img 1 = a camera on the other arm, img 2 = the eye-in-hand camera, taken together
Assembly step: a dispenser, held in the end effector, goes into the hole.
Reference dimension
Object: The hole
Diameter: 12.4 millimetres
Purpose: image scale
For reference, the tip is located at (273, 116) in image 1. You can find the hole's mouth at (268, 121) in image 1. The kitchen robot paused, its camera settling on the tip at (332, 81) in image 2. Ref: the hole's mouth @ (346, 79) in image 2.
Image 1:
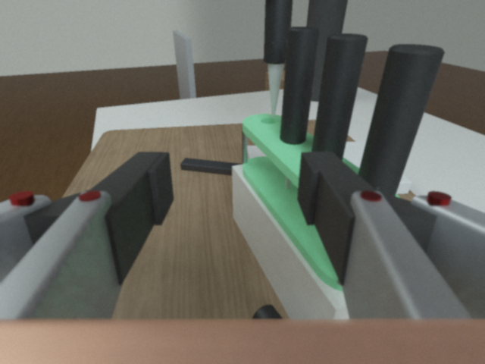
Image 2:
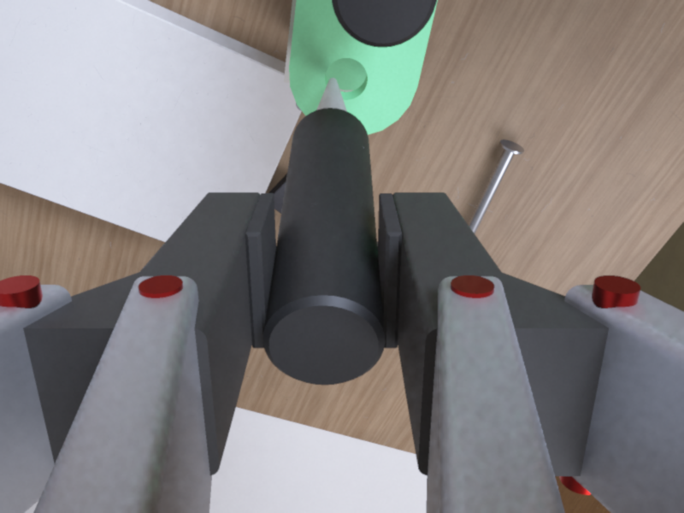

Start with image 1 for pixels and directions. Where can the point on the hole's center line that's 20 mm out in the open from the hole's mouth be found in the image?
(269, 95)
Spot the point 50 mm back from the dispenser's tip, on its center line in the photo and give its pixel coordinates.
(276, 46)
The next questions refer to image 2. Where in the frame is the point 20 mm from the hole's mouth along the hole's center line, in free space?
(346, 104)
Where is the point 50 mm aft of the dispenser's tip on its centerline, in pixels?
(330, 162)
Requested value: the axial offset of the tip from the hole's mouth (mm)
3.3 mm
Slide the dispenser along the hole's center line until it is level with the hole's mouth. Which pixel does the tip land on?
(332, 77)
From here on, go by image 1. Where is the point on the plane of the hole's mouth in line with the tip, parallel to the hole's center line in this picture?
(272, 120)
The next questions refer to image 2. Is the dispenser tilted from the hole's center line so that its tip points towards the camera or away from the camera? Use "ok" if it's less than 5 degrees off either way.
ok
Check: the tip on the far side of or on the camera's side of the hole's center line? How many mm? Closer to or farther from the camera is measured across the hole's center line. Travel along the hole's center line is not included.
Camera's side, 0.4 mm
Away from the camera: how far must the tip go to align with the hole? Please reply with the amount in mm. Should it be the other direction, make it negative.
0.4
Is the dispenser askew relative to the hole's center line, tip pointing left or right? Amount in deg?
0 degrees
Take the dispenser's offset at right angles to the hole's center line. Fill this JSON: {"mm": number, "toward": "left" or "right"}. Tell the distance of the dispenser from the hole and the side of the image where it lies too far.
{"mm": 3.9, "toward": "left"}
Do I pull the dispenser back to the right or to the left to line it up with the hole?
right
